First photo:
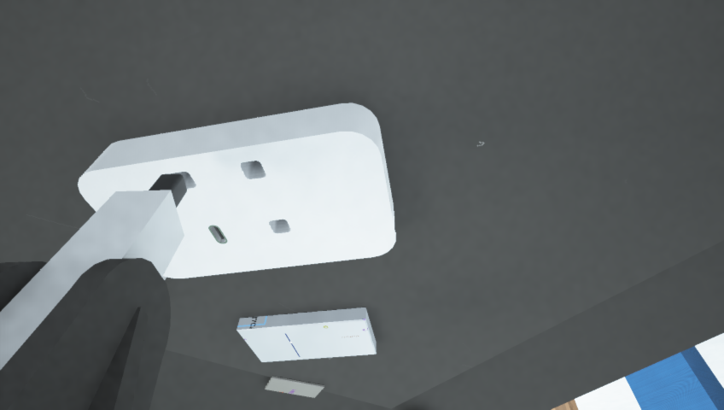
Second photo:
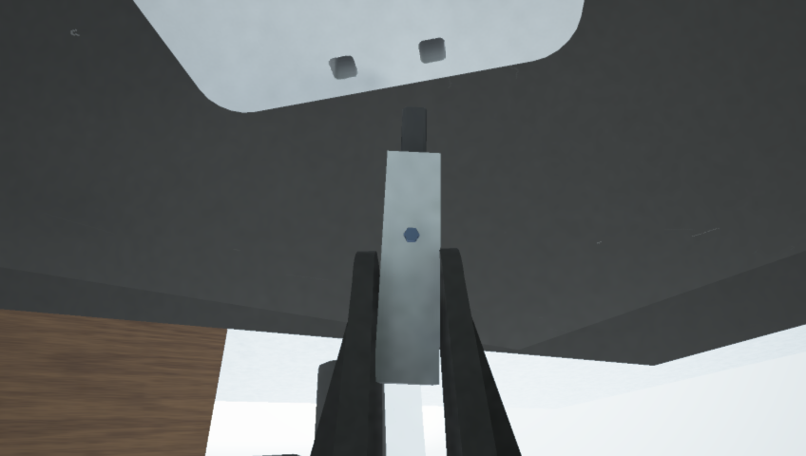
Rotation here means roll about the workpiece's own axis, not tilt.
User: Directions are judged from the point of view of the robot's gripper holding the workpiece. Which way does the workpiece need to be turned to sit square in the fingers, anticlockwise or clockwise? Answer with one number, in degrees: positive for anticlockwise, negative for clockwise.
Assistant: 3
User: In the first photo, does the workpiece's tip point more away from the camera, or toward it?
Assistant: Away
